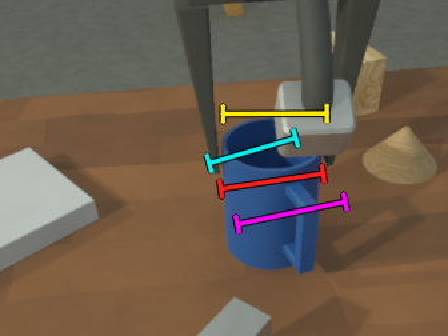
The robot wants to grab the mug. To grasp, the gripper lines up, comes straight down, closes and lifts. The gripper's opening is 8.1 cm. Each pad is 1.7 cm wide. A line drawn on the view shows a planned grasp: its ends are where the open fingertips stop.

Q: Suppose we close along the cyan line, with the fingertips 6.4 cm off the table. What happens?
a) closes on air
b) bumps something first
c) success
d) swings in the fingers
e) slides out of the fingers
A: e
